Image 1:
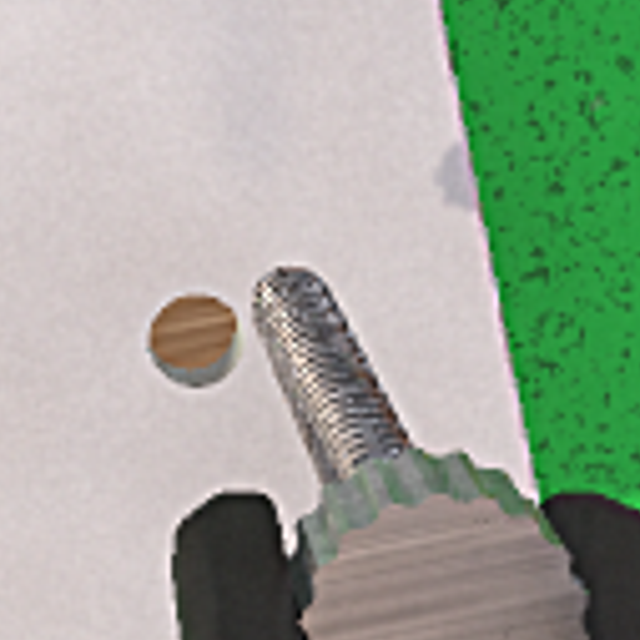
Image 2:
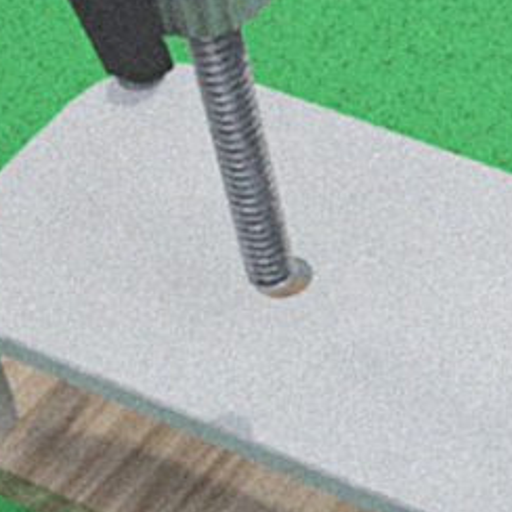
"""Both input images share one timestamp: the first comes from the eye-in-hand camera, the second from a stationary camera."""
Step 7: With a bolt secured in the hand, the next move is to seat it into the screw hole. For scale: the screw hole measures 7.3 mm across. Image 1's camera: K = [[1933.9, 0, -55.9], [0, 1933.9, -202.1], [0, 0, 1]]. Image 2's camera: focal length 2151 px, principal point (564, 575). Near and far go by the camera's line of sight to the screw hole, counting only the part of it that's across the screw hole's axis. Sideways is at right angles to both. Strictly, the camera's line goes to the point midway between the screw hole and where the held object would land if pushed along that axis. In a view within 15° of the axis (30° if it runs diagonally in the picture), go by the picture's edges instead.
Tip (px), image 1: (290, 303)
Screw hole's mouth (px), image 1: (196, 341)
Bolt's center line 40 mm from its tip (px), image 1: (427, 593)
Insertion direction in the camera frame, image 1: [0.00, -0.08, 1.00]
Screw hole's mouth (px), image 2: (283, 276)
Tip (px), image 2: (272, 274)
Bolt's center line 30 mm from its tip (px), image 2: (220, 62)
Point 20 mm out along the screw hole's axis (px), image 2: (256, 149)
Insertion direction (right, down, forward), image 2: [0.05, 0.61, 0.79]
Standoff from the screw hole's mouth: 8 mm
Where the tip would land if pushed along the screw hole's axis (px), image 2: (283, 325)
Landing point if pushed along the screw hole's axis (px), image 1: (270, 265)
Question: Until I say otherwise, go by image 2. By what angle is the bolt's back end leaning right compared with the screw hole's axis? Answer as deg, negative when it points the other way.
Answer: -1
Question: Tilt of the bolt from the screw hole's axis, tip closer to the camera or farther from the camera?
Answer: Closer
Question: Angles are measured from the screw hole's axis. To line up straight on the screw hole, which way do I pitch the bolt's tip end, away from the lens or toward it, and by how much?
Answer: Away from the lens, 2°
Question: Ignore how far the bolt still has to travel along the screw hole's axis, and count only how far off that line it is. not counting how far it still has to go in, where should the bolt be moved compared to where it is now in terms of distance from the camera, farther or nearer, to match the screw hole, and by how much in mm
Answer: farther, 8 mm
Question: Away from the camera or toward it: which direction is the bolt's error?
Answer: Toward the camera.
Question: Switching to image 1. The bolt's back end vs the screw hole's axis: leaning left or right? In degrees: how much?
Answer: Left, 1°
